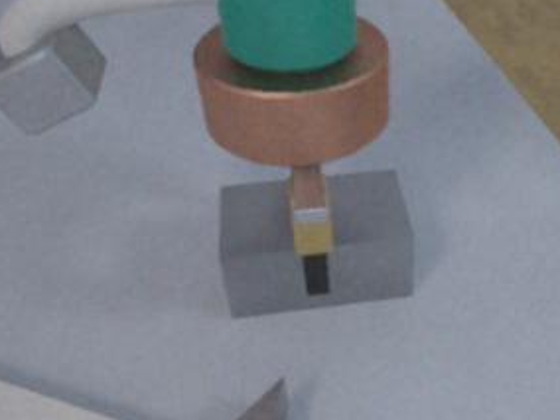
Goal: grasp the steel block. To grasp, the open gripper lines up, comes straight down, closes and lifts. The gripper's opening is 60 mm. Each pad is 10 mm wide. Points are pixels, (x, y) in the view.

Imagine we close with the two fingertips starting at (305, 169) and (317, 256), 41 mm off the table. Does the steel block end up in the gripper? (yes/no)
no
